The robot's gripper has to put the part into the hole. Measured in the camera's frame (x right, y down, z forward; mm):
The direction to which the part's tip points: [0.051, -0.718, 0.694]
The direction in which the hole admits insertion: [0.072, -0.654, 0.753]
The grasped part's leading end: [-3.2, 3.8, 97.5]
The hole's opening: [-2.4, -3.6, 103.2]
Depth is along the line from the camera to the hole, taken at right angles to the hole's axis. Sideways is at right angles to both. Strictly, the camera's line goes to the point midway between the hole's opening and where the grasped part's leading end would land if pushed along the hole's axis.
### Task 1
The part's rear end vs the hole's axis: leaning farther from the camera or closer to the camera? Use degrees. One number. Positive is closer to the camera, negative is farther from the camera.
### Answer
-4.8
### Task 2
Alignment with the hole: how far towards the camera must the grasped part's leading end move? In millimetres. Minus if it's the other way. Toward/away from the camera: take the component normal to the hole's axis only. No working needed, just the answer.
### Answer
1.9
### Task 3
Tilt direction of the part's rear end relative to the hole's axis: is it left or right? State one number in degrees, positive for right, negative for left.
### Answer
1.8
